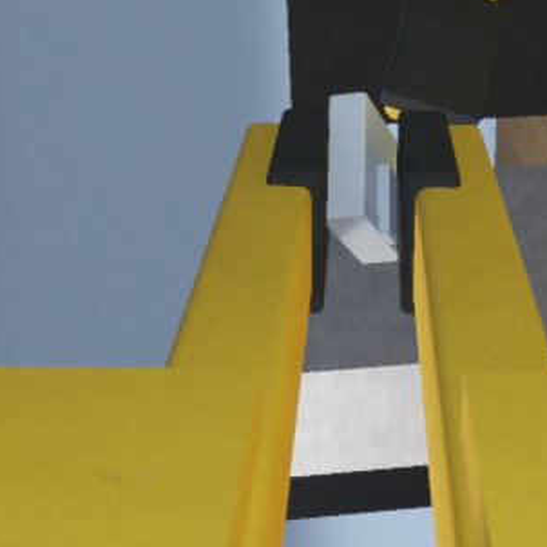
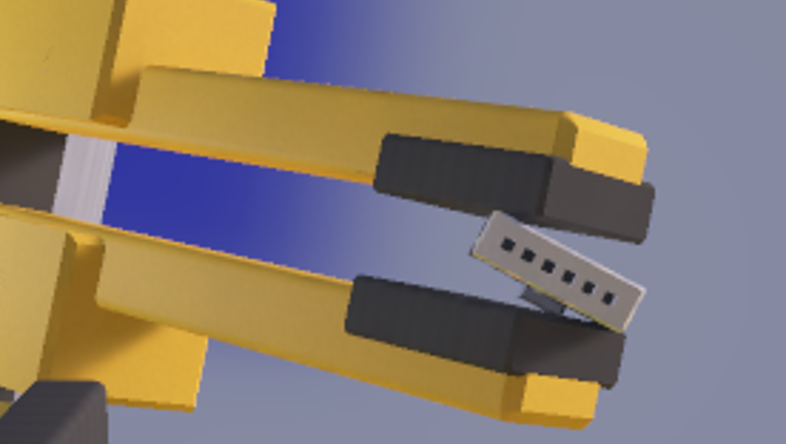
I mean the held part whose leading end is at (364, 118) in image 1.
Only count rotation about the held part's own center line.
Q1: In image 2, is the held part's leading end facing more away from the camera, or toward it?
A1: Toward
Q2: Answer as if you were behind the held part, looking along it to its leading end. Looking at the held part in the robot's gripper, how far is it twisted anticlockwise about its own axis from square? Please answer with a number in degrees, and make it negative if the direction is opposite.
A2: 17
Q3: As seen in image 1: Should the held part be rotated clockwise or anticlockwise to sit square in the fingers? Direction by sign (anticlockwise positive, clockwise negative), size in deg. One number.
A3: -17
